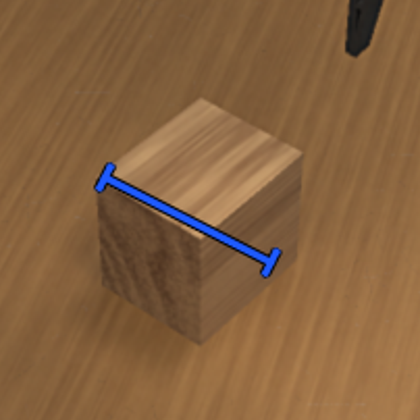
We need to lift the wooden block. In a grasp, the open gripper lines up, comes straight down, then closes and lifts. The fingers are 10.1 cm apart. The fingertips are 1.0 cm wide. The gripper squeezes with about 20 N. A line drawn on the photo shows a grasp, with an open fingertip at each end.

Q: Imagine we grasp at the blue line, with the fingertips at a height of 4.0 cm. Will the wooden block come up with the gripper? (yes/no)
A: yes
